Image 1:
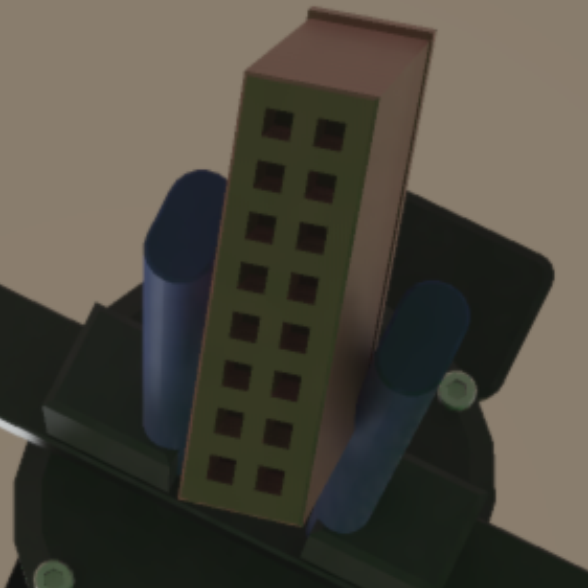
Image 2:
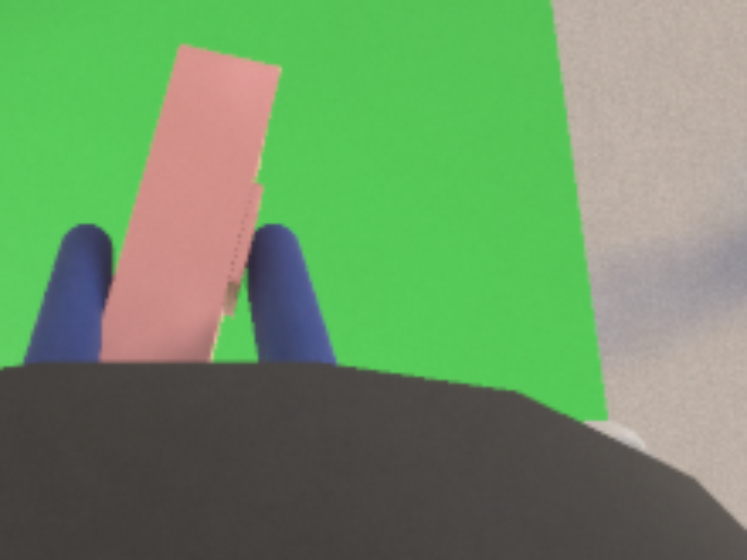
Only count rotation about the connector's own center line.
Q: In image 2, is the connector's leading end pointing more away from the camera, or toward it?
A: Away

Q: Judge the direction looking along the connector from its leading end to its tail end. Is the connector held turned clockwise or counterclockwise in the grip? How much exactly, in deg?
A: Counterclockwise, 14°

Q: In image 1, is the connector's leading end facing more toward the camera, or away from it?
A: Toward
